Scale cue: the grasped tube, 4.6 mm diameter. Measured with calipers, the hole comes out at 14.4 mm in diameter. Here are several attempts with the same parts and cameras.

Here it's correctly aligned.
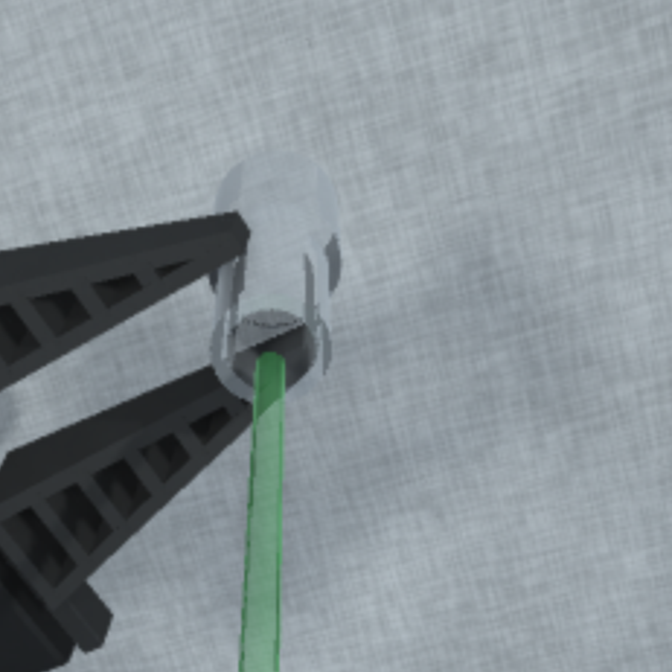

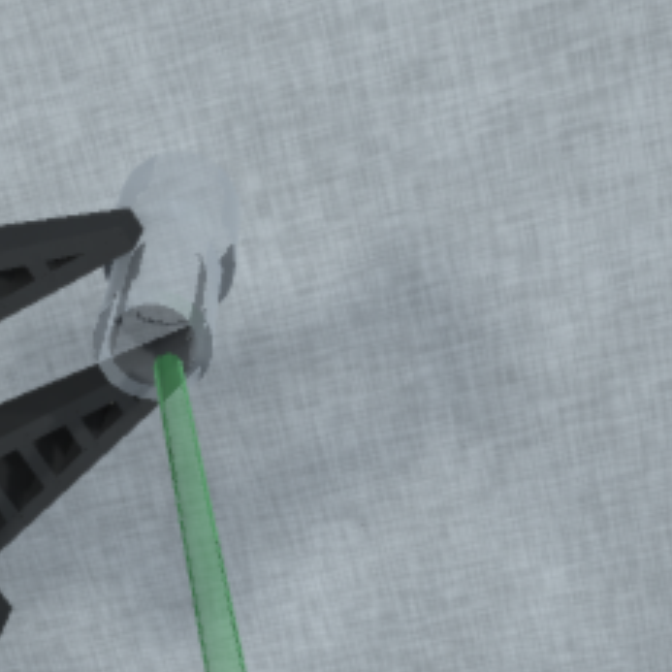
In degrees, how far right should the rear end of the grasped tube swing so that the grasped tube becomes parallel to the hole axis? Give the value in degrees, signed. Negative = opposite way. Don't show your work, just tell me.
-9
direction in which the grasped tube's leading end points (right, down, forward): [-0.08, -0.58, 0.81]

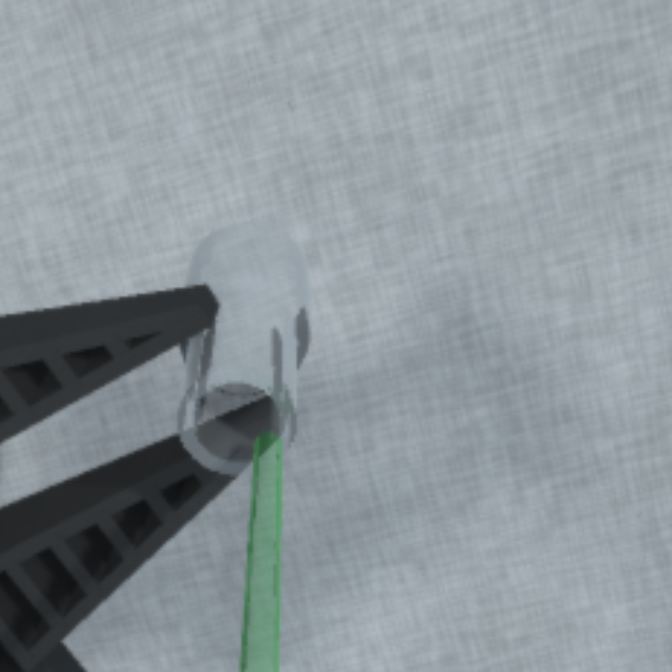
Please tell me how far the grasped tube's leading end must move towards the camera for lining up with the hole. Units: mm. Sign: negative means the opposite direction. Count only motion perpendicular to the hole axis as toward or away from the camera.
2.8
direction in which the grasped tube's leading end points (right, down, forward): [0.08, -0.46, 0.88]

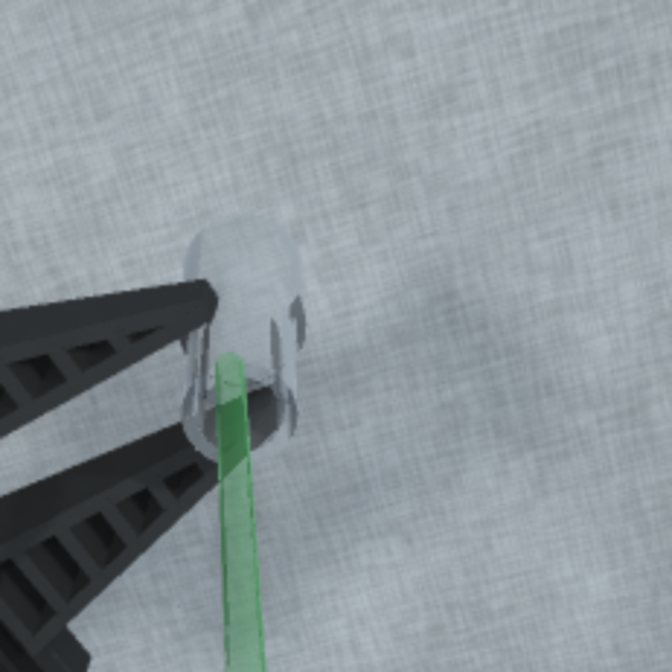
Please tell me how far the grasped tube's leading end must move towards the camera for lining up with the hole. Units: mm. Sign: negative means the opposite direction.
-13.4
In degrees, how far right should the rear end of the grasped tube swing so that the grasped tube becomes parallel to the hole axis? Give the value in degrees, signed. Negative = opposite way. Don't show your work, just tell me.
-2
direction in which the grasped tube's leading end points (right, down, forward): [0.01, -0.59, 0.81]

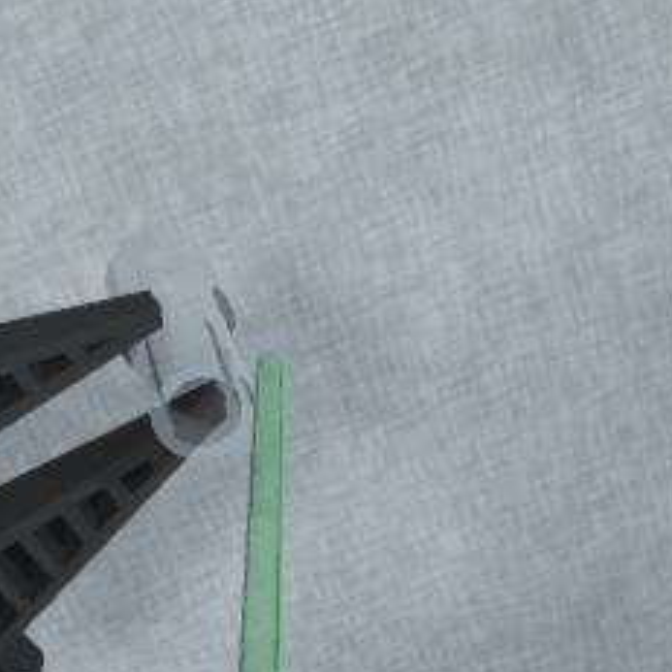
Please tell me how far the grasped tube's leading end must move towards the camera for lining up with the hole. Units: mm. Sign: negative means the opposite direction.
-20.7
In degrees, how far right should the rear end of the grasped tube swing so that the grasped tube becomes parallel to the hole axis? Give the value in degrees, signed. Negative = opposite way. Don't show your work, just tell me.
11
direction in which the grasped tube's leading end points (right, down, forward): [0.08, -0.59, 0.81]

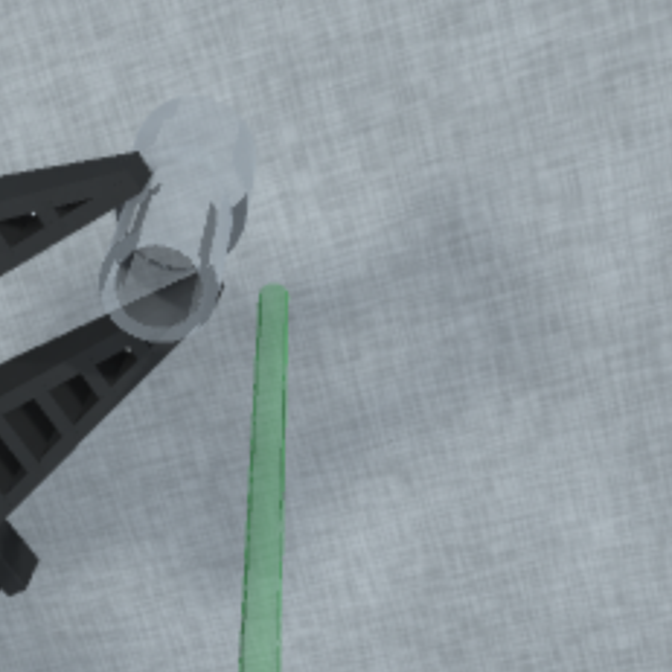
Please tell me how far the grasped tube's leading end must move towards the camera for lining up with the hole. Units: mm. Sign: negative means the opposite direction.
-8.0
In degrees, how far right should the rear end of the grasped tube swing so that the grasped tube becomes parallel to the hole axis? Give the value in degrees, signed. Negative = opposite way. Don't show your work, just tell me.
-3
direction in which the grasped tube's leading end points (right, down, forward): [0.08, -0.68, 0.73]

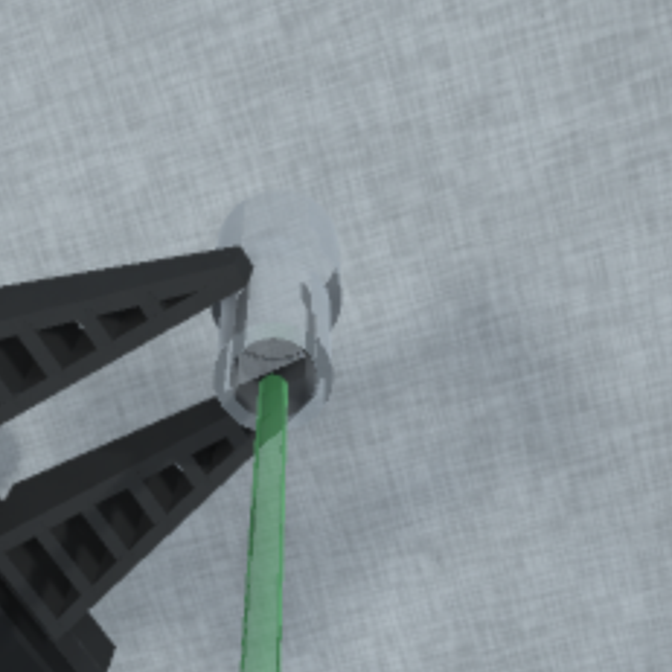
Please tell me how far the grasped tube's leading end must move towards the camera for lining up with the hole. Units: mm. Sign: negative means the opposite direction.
-1.5
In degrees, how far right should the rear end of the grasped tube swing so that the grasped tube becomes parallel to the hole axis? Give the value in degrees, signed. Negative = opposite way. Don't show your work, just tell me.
0
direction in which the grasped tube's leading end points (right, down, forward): [0.08, -0.55, 0.83]

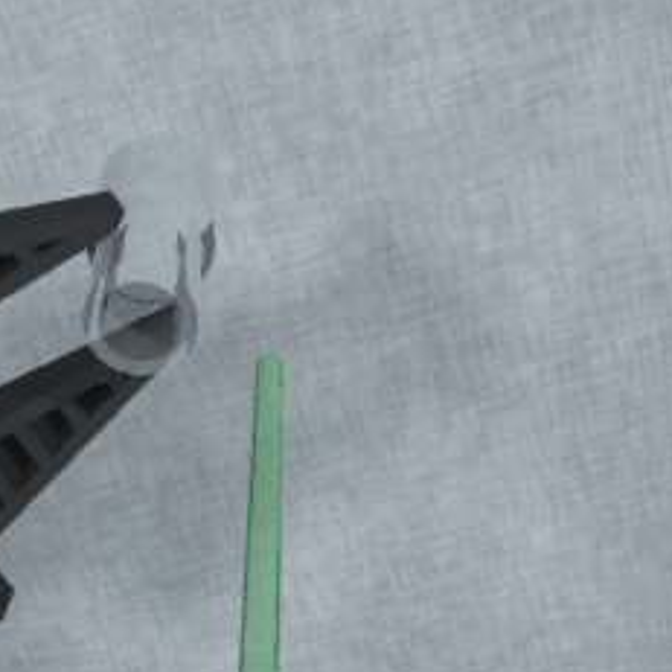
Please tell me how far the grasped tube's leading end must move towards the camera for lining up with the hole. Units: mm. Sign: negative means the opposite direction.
-0.8
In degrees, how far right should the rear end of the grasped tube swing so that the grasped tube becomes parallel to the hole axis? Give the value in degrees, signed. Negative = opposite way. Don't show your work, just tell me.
2
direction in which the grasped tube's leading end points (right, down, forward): [0.08, -0.59, 0.81]
